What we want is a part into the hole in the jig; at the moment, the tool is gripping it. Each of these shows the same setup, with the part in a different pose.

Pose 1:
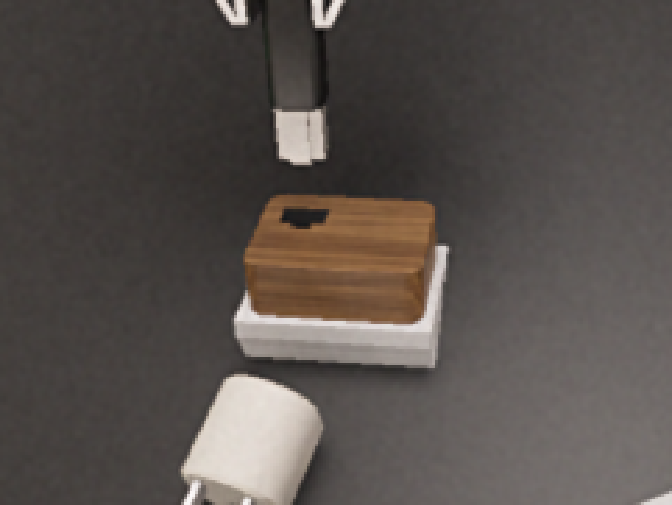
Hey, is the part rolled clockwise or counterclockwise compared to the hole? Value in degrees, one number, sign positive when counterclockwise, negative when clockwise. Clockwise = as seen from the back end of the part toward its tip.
3
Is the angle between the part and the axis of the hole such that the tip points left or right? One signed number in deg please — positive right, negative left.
-1
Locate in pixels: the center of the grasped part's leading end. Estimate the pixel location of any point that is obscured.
(304, 153)

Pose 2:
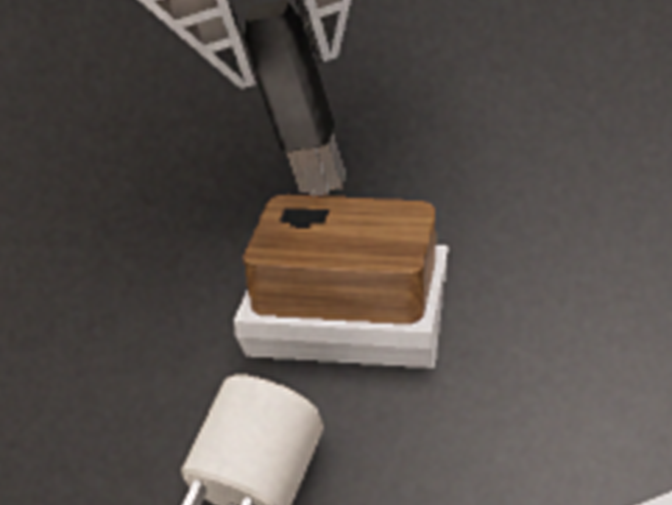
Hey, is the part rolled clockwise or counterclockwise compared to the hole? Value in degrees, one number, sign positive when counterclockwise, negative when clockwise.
2
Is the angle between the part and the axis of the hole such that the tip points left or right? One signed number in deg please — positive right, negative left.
11
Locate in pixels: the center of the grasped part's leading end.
(323, 184)

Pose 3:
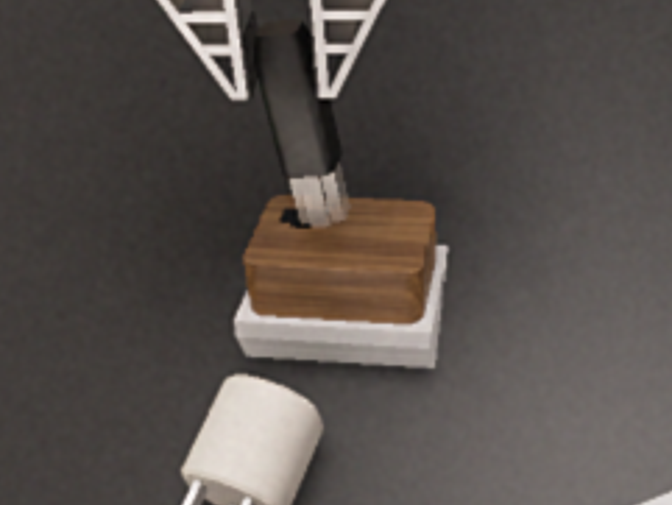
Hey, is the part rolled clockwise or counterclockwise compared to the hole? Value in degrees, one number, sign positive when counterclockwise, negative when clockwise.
-1
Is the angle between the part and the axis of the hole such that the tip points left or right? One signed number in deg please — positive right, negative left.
8
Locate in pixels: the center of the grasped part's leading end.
(325, 216)

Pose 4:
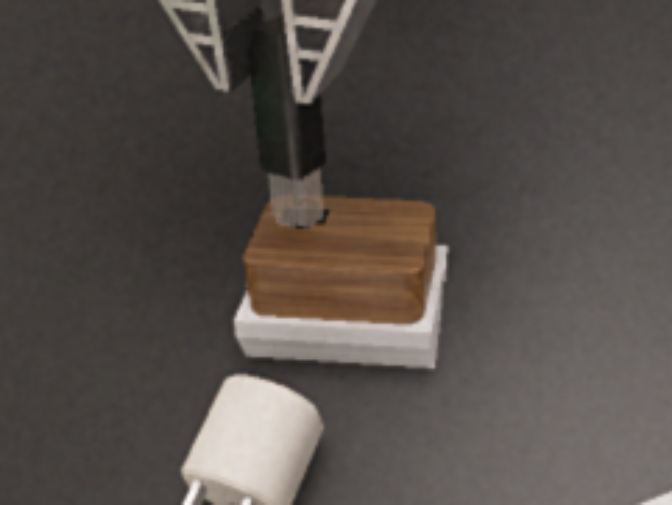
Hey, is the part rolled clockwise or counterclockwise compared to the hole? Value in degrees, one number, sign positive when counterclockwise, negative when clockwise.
-26
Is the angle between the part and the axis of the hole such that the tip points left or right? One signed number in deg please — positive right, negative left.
0
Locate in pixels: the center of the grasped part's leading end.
(298, 217)

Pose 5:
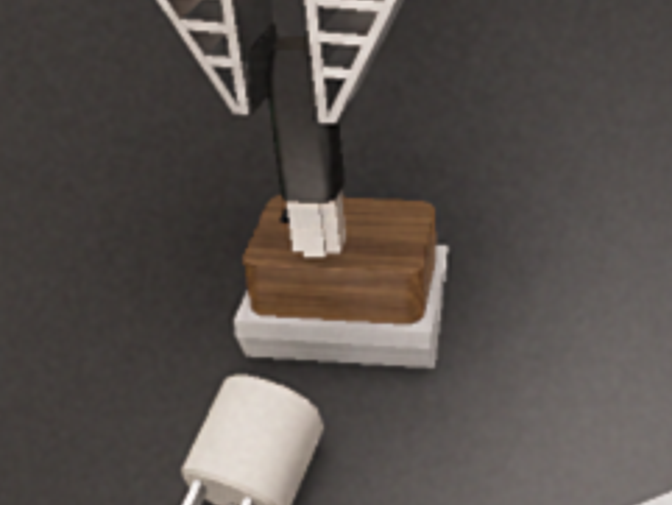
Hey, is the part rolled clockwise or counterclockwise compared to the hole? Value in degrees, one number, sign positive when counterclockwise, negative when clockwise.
-1
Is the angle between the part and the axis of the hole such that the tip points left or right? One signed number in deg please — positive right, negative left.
1
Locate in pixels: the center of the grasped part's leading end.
(320, 245)

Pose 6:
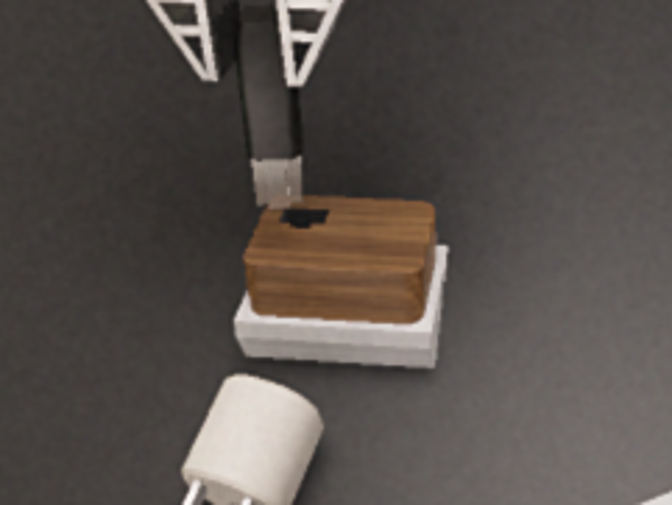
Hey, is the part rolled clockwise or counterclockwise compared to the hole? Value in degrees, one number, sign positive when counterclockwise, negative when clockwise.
10
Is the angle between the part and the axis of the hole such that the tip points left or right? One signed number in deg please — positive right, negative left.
0
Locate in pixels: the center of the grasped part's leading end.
(280, 197)

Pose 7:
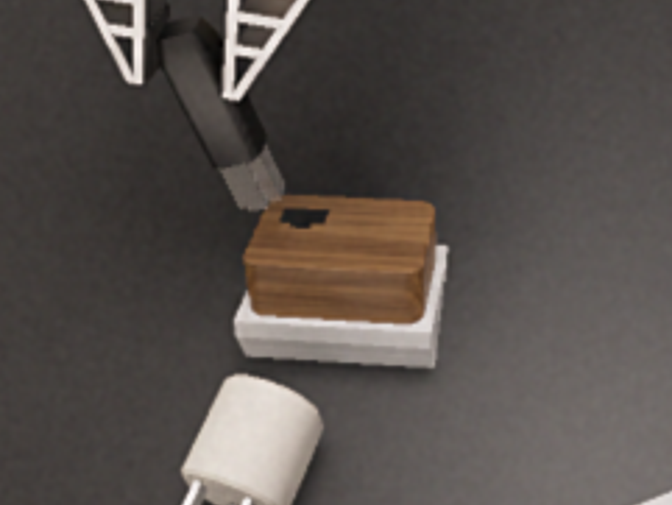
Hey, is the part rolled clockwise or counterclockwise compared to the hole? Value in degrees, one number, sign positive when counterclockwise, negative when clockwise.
3
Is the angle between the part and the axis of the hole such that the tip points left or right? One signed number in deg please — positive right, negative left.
17
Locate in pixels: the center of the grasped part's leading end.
(263, 197)

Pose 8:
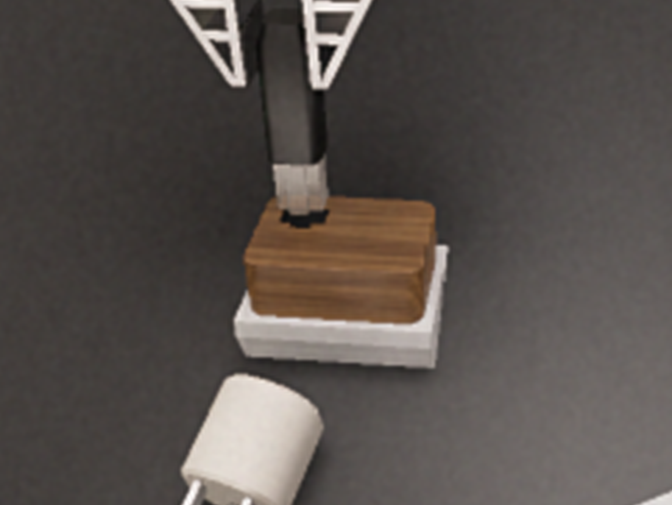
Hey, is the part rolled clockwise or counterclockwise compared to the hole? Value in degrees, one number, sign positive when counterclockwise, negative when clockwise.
0
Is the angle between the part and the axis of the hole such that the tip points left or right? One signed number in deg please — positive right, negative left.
0
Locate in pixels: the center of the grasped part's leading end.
(303, 203)
